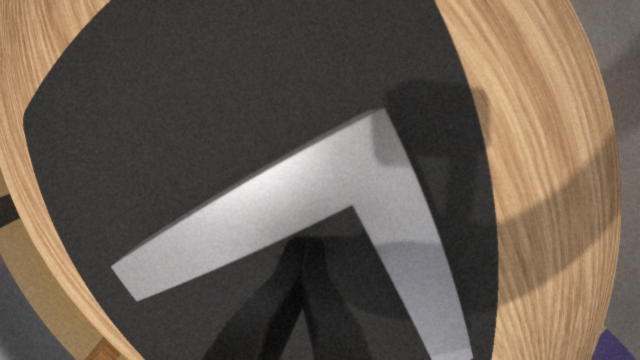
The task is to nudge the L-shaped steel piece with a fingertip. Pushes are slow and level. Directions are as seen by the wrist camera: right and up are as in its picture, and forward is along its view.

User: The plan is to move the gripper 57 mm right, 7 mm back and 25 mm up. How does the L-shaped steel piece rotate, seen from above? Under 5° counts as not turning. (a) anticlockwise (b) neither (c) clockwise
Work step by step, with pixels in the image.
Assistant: The push goes from (306, 257) to (418, 211).
In the image, it goes mostly right.
The center of mass is at (328, 260). Projected to the push's height, it's at (328, 247).
The push's line passes through the center of mass.
Pushing right, through the center of mass, slides it with almost no turn.
Answer: b
